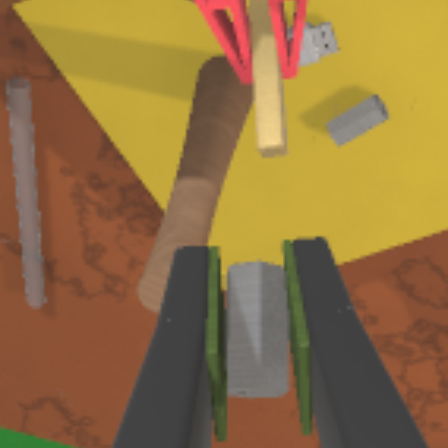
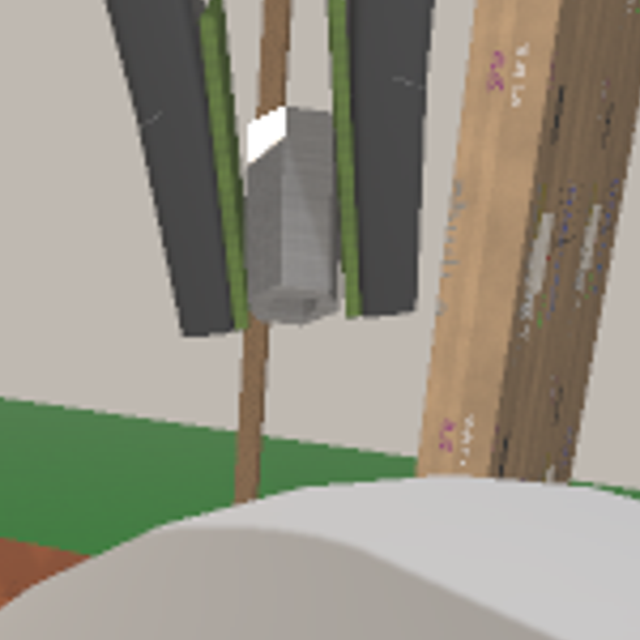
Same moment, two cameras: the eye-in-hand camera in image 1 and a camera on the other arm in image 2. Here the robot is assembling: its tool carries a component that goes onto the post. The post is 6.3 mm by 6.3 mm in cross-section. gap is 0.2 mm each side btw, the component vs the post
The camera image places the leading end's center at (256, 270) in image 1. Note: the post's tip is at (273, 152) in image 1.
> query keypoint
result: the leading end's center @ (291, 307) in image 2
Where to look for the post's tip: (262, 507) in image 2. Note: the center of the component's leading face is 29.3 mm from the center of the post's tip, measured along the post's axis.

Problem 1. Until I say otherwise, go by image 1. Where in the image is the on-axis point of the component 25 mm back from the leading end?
(255, 384)

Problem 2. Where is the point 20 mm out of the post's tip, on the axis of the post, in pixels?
(278, 233)

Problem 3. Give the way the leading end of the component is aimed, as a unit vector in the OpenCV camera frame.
[0.00, -0.93, 0.36]

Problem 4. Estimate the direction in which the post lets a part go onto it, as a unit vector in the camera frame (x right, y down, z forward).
[-0.05, -0.95, 0.31]

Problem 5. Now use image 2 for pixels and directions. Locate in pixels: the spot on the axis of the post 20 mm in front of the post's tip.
(258, 378)

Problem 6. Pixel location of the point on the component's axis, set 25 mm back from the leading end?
(294, 144)

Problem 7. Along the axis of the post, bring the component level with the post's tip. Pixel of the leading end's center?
(299, 499)

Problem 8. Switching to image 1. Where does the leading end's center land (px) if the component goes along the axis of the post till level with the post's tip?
(249, 149)

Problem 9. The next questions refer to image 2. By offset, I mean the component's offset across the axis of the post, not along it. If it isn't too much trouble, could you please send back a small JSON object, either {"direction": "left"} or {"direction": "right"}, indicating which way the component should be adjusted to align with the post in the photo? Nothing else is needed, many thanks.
{"direction": "left"}

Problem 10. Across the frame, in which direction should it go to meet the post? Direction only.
left

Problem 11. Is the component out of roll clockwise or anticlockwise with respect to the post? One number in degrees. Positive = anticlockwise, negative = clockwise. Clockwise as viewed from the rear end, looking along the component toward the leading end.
9

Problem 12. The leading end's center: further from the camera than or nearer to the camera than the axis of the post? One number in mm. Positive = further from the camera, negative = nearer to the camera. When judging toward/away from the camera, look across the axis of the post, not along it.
-3.0

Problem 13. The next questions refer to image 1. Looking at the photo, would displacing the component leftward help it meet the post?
No

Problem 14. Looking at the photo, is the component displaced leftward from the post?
Yes
